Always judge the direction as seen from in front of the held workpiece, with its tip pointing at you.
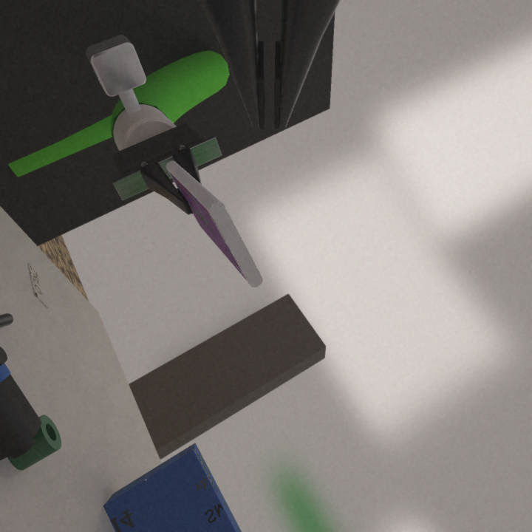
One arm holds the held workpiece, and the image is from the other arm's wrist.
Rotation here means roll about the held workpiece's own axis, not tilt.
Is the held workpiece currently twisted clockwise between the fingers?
No
